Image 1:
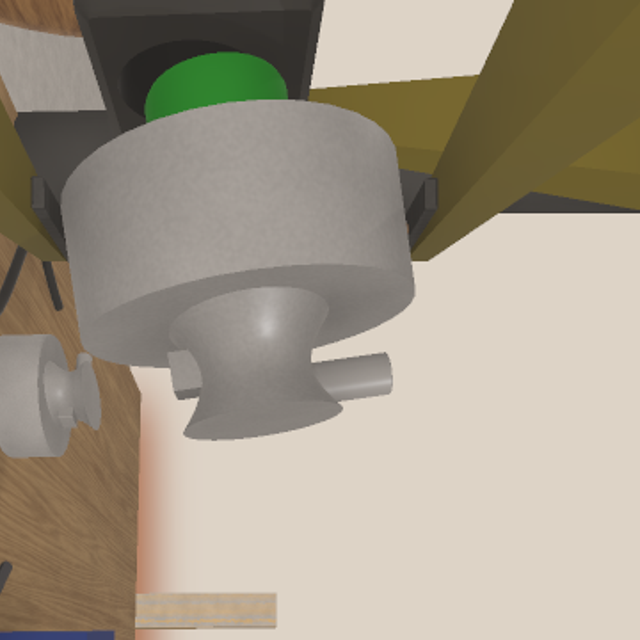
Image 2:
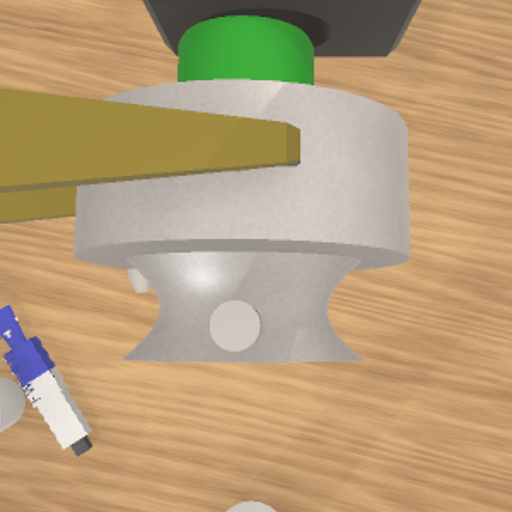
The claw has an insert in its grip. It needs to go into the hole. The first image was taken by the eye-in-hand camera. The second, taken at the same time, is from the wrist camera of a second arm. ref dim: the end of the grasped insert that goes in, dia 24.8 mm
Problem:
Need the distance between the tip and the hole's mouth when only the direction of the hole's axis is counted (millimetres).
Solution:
3.5
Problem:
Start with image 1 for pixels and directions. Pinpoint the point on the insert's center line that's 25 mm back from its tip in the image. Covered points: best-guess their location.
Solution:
(235, 240)
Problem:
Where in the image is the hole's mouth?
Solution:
(192, 88)
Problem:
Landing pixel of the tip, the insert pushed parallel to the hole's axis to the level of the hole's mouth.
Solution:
(213, 76)
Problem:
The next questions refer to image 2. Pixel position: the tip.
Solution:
(246, 44)
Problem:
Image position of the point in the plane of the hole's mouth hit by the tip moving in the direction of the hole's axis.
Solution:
(246, 26)
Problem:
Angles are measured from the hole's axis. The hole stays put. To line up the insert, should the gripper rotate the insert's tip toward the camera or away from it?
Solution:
Rotate the tip 5° toward the camera.
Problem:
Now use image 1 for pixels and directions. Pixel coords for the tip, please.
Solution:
(215, 96)
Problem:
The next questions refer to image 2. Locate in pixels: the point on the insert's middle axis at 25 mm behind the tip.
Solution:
(245, 177)
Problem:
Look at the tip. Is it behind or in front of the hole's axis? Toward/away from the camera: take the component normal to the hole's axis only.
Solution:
In front
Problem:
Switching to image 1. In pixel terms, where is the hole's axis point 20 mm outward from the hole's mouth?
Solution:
(198, 201)
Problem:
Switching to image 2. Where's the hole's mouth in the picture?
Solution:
(263, 33)
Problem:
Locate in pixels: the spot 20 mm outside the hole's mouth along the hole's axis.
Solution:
(263, 137)
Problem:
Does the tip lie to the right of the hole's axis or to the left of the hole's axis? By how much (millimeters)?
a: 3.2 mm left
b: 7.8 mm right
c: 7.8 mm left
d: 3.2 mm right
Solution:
a
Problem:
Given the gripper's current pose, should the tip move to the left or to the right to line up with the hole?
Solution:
Right
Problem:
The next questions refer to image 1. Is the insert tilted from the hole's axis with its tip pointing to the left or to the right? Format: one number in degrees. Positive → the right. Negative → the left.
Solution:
-5
